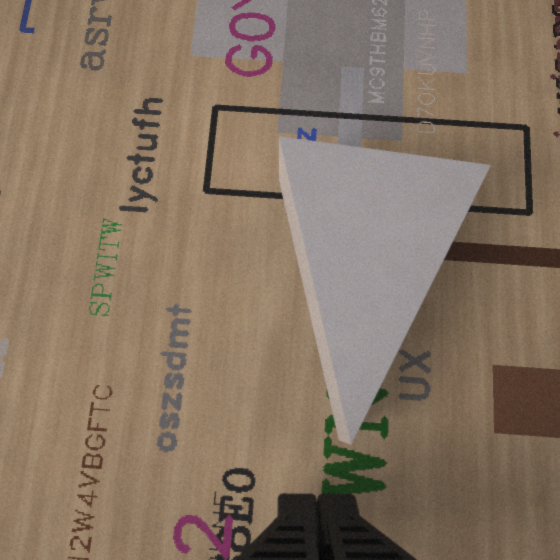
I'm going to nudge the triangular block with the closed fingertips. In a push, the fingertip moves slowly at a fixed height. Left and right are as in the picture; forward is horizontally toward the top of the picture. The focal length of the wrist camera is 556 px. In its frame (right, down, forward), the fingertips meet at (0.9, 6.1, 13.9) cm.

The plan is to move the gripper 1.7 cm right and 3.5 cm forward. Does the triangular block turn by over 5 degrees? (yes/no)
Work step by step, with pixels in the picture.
The push goes from (316, 523) to (377, 379).
In the picture, it goes mostly up.
The center of mass is at (365, 255). Projected to the push's height, it's at (363, 260).
The push's line passes right of the center of mass.
Pushing up, right of the center of mass, turns it counterclockwise.
Answer: yes
